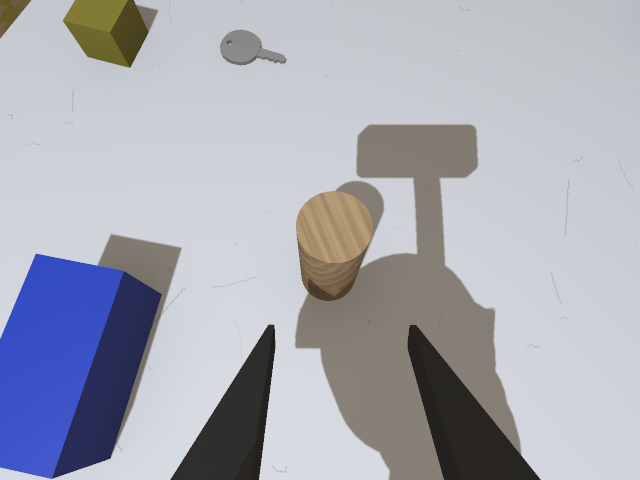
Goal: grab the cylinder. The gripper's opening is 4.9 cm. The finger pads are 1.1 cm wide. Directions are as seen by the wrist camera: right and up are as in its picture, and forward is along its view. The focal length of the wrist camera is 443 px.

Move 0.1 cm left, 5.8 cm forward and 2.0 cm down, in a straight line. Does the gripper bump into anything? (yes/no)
no

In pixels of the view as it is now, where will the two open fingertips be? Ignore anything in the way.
[285, 349] and [383, 349]

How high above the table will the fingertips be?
3.1 cm

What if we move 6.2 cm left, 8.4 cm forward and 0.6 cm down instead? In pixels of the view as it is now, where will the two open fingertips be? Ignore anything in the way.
[178, 313] and [267, 313]

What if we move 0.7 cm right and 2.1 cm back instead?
[288, 348] and [441, 349]

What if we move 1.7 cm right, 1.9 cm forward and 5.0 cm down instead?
[320, 447] and [439, 447]

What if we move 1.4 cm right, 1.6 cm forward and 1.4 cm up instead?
[313, 292] and [434, 292]
